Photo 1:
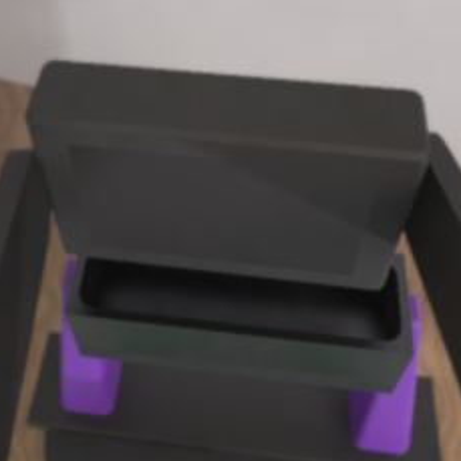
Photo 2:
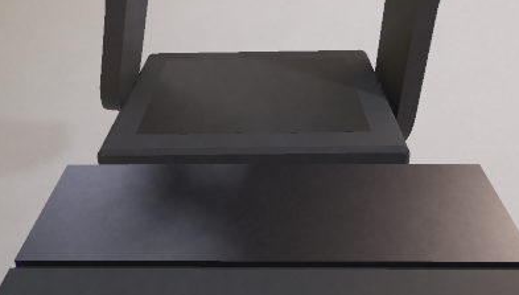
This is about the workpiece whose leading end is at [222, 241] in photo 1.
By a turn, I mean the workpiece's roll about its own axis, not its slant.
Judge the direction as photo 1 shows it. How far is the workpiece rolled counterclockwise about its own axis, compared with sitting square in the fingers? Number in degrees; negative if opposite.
-9.1
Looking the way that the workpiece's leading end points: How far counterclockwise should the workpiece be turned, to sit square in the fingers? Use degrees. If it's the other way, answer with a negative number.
9.1
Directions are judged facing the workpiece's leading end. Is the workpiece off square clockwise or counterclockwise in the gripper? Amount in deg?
9.1° counterclockwise
